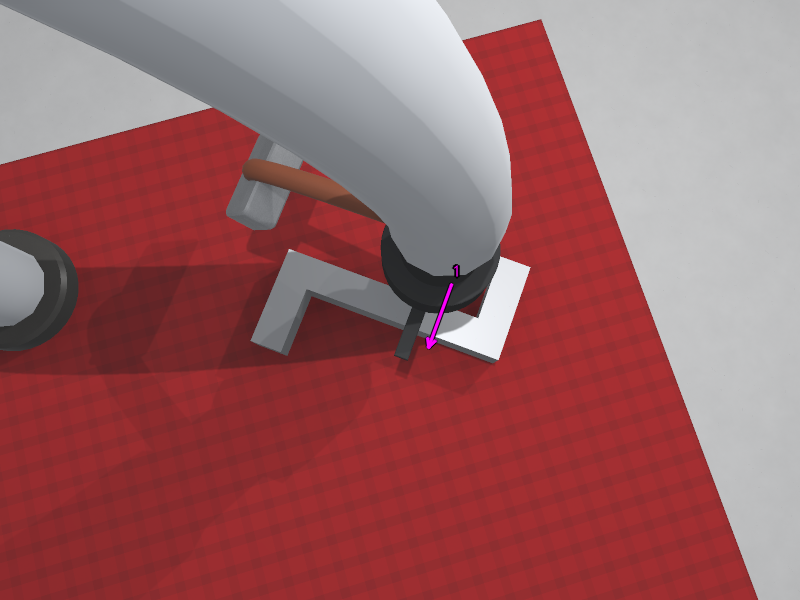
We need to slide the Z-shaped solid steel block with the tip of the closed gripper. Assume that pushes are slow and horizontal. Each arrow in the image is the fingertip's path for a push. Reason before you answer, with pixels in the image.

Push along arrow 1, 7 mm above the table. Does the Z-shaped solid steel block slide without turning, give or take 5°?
Center of mass: [392, 306]
Path: [451, 284] to [428, 347]
Looking along the push, its line passes 35 mm left of the center of mass.
Pushing on the left turns it clockwise.
Answer: No
